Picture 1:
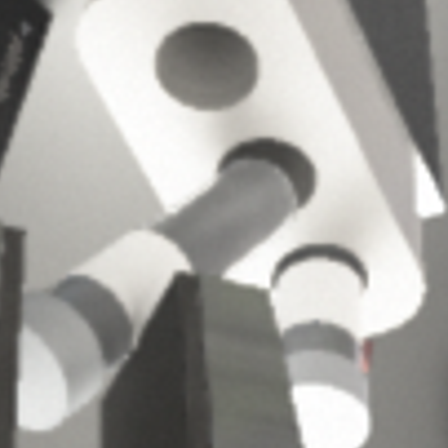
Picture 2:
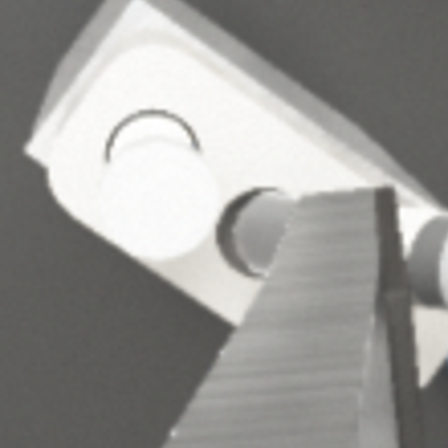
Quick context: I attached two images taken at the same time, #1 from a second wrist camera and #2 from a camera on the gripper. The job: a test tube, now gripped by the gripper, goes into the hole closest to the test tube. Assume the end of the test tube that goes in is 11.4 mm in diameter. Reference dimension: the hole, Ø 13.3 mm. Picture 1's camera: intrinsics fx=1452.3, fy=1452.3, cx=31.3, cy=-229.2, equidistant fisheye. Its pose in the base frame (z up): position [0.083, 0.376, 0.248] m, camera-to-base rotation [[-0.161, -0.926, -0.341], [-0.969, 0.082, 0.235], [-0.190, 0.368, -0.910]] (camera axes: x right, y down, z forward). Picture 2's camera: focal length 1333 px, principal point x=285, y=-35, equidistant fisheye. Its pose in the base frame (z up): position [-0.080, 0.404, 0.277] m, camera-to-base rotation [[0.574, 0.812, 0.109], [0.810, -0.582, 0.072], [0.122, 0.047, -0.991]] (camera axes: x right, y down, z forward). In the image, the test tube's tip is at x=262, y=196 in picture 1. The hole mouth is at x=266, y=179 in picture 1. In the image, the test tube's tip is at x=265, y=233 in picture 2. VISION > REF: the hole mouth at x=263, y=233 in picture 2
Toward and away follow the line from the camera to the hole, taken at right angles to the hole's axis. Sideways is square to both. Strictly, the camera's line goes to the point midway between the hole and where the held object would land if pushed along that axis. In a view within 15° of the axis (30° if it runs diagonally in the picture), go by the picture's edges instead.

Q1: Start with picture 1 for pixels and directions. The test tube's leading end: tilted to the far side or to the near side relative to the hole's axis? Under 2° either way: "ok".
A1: far side

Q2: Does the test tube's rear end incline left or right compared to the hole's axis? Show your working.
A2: Leading end at x=262, y=196
30 mm back along its center line: x=121, y=299
If it were straight, that would be at x=245, y=359
The difference has a component of 129.8 px left
At about 8.96 px/mm, that's 129.8 / 8.96 = 14.5 mm
Its rear end leans asin(14.5 / 30) = 29° that way, so its leading end points right
Final answer: left
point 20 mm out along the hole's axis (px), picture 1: x=256, y=281
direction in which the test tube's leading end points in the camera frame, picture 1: [0.64, -0.17, 0.75]
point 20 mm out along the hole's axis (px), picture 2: x=280, y=272
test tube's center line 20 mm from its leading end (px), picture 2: x=358, y=248
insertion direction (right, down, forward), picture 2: [-0.12, -0.05, 0.99]
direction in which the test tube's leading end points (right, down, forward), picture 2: [-0.59, 0.07, 0.80]
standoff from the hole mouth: 2.7 mm
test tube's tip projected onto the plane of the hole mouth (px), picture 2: x=263, y=228
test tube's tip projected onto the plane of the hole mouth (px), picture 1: x=263, y=183

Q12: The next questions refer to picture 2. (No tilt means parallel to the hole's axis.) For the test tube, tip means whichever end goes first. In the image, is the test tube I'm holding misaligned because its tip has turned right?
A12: No

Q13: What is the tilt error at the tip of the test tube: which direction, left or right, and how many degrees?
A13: Left, 29°
